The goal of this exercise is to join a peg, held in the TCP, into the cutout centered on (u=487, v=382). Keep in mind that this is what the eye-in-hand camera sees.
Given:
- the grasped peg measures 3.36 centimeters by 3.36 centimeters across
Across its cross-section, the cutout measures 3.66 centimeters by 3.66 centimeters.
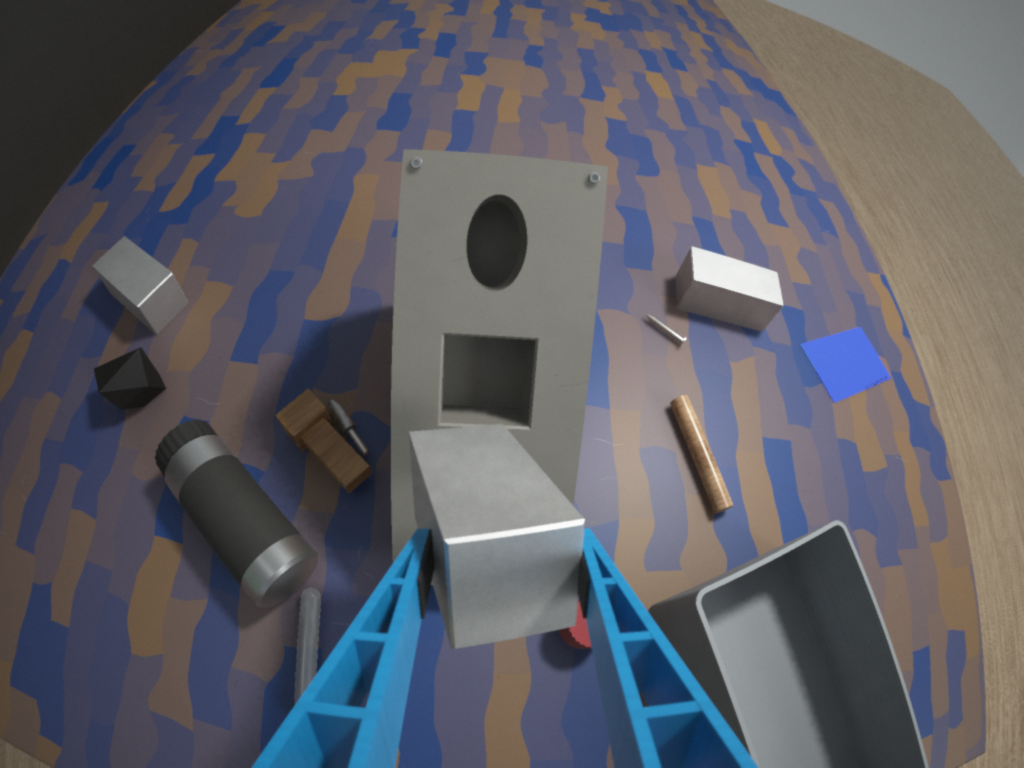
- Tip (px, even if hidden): (457, 470)
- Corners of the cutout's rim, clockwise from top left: (444, 335), (535, 340), (528, 427), (440, 423)
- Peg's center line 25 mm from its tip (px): (472, 501)
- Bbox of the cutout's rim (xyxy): [440, 335, 535, 427]
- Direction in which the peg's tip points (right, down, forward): [-0.28, -0.24, 0.93]
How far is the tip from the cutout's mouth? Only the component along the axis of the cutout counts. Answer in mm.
Unclear from nearly end-on: roughly 16 to 38 mm. A look from the side would settle it.
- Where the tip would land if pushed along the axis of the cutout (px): (457, 441)
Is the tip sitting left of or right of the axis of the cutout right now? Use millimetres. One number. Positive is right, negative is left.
-14
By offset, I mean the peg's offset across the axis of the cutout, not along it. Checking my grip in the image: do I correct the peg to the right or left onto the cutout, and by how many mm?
Right, 14 mm
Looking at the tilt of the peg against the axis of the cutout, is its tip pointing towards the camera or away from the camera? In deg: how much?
0.9° towards
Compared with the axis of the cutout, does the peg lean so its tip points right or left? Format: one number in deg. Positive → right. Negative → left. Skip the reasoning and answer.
-11.2
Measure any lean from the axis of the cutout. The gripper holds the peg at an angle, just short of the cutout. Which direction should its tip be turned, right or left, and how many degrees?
Right, 11.2 degrees
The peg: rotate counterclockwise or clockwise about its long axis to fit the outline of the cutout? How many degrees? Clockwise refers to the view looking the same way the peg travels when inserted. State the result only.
4.0° clockwise
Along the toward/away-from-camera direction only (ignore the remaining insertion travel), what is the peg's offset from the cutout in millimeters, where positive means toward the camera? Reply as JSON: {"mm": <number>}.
{"mm": -25}
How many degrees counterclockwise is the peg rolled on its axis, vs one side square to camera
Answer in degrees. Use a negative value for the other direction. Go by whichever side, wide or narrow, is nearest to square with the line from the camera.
-21.6
